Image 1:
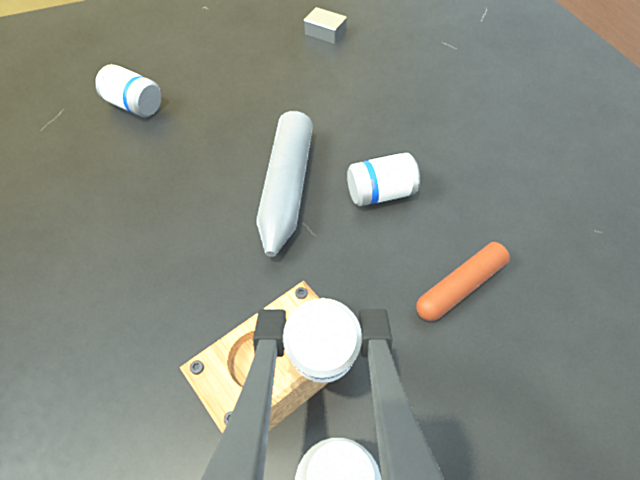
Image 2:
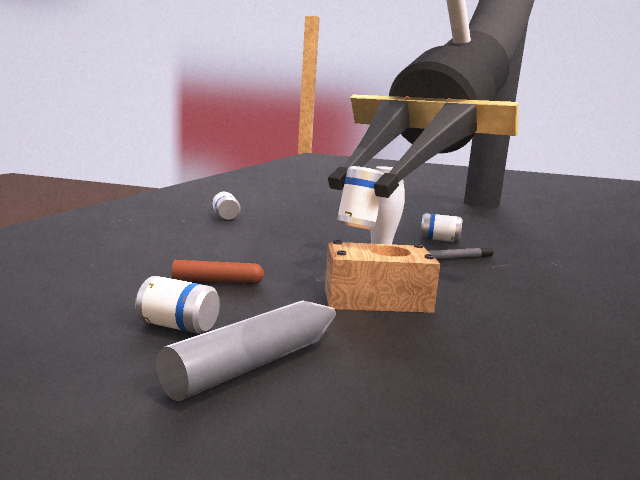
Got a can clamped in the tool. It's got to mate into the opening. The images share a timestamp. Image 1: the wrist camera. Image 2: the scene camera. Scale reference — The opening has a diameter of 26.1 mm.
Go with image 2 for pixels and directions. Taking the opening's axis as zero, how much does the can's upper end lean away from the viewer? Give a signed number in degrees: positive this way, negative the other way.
12
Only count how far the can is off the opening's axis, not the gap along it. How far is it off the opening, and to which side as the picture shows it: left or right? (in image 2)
23.3 mm to the left
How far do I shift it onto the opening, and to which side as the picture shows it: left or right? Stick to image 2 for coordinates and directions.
23.3 mm to the right
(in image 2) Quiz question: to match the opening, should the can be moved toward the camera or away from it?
Toward it
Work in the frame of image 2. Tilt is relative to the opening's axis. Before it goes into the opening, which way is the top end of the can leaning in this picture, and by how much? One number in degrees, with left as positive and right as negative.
-6°
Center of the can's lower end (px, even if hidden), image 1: [322, 350]
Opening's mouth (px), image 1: [258, 359]
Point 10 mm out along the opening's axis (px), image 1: [255, 350]
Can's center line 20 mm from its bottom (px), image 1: [322, 343]
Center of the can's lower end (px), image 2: [355, 226]
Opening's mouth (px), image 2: [389, 250]
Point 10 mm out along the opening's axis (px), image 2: [391, 235]
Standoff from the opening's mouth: 10.9 mm
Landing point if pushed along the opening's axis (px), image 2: [353, 242]
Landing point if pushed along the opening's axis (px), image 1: [322, 359]
